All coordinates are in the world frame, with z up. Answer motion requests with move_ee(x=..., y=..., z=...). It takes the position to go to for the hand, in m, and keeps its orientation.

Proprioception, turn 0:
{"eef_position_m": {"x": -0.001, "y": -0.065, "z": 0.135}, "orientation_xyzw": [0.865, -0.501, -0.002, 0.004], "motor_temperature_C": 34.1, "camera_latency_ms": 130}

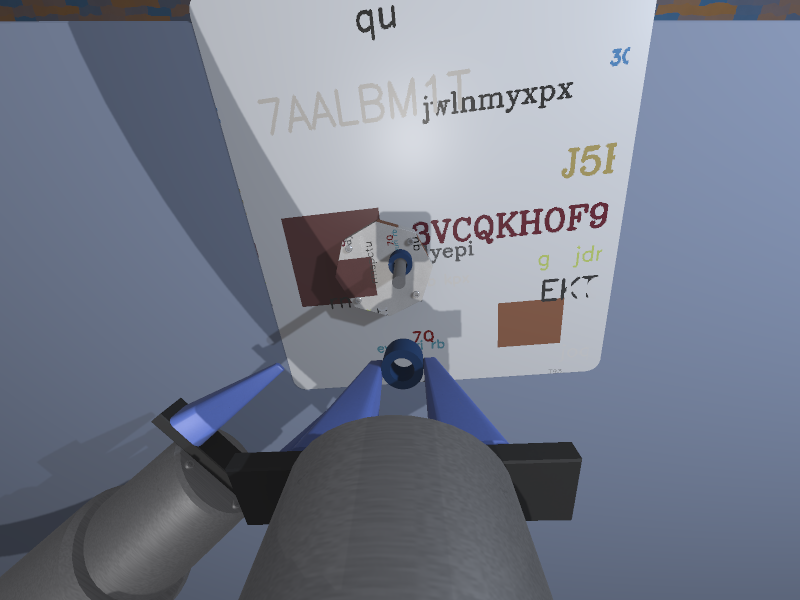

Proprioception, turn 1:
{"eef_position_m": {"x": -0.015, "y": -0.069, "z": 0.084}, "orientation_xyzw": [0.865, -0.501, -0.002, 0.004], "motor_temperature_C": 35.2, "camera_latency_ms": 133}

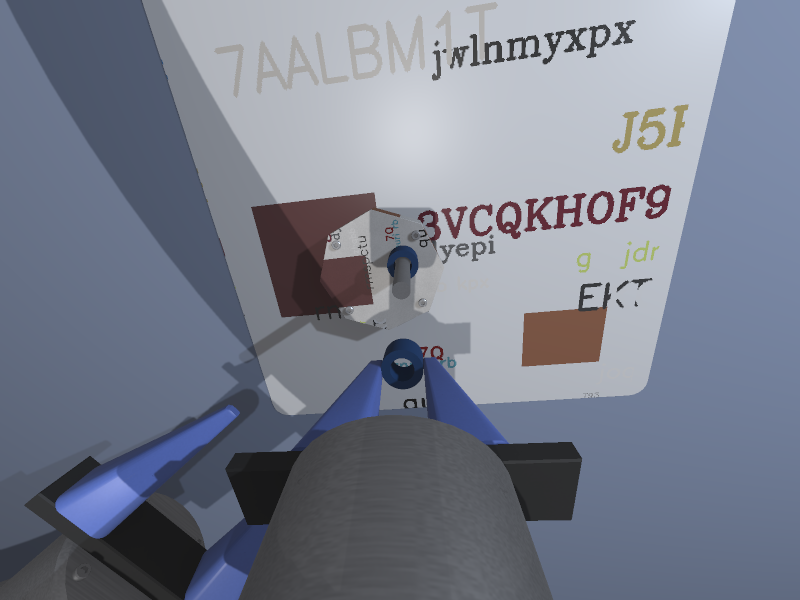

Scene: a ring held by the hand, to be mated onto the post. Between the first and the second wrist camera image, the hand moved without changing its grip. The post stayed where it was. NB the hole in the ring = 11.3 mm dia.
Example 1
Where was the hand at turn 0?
{"x": -0.001, "y": -0.065, "z": 0.135}
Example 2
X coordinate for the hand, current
-0.015 m
